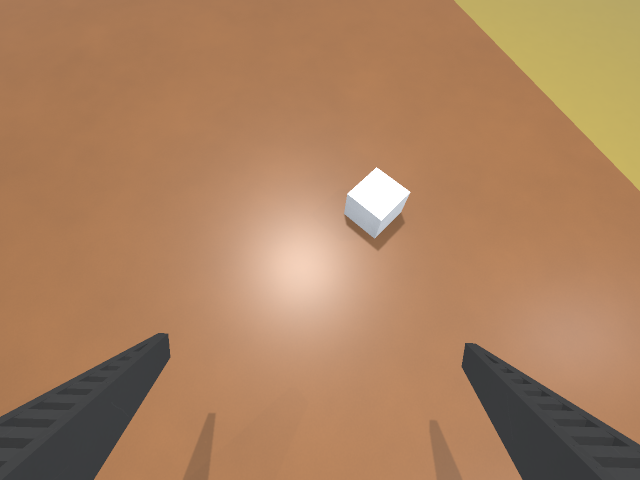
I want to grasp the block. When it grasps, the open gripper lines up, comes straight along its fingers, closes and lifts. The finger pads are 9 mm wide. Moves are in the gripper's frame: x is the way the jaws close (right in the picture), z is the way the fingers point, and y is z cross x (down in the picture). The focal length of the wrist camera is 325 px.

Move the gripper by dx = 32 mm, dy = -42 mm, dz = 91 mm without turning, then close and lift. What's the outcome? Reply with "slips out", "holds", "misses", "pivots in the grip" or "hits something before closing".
holds

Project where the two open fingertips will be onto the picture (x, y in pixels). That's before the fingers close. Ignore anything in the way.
(293, 190) and (463, 196)
